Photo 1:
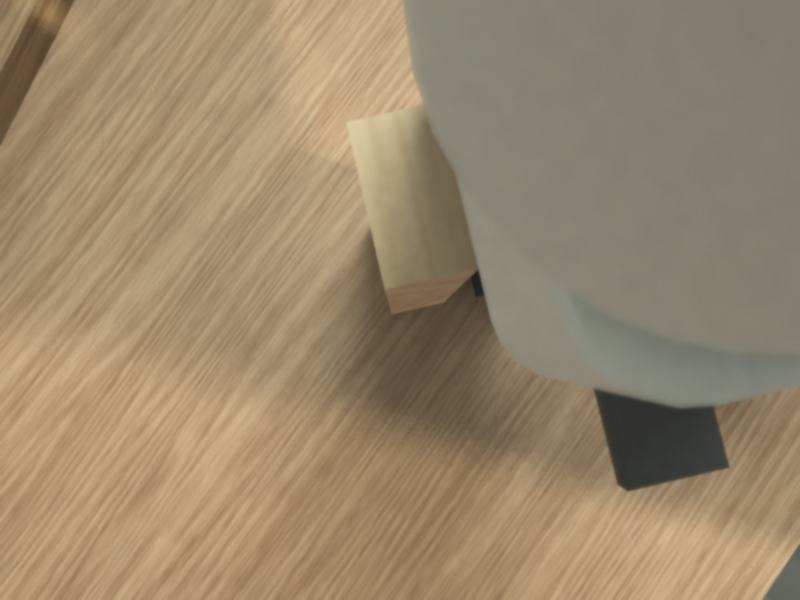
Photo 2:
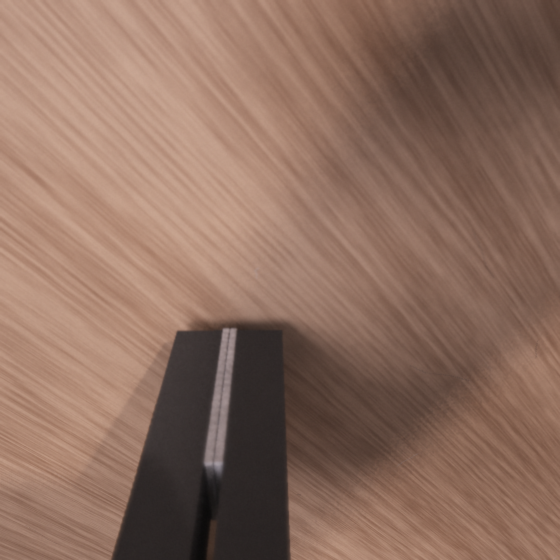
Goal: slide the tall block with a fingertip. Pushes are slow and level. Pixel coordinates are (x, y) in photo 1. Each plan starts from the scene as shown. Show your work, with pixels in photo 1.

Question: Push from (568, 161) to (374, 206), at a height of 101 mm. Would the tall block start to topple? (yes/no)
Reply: Center of mass: (408, 238)
The push is 101 mm up, and the edge of the base is 9 mm past the center of mass.
Tipping takes table friction over about 0.1, and most tables have more.
Answer: yes

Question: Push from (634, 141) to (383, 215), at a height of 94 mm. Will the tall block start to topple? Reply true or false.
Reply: Center of mass: (408, 238)
The push is 94 mm up, and the edge of the base is 9 mm past the center of mass.
Tipping takes table friction over about 0.1, and most tables have more.
Answer: true
